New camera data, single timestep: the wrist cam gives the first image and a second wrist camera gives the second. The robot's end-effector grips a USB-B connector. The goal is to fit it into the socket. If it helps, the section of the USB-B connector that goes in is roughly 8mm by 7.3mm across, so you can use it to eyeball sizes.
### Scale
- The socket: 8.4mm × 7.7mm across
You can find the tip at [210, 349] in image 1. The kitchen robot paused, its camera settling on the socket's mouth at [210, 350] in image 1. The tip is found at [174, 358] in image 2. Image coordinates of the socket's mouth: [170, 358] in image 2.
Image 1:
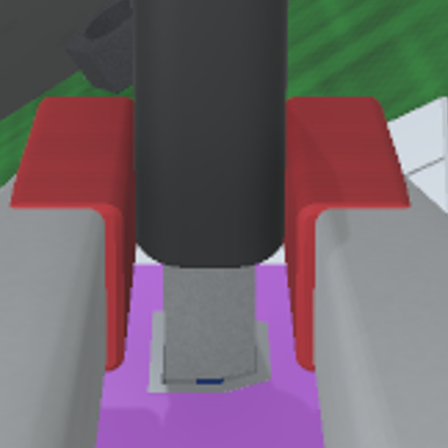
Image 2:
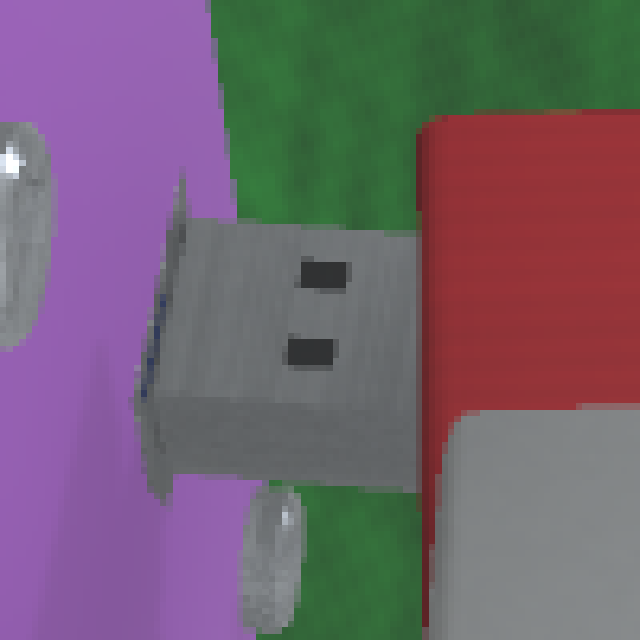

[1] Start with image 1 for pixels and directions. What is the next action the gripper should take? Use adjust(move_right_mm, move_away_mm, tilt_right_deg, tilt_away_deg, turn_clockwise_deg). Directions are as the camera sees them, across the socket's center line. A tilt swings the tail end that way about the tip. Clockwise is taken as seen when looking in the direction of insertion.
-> adjust(0.0, 0.0, 0, 0, 0)
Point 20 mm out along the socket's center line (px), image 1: [210, 135]
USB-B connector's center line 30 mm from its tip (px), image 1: [210, 17]
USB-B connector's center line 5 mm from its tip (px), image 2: [304, 368]
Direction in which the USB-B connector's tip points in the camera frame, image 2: [-1.00, -0.08, 0.04]
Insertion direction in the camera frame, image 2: [-1.00, -0.08, 0.04]
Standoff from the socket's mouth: 0.2 mm
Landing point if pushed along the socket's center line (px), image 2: [170, 358]
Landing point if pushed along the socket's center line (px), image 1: [210, 350]

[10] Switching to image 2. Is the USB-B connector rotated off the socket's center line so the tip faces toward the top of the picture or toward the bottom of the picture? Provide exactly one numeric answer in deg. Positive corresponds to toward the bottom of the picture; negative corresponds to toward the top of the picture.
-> 0
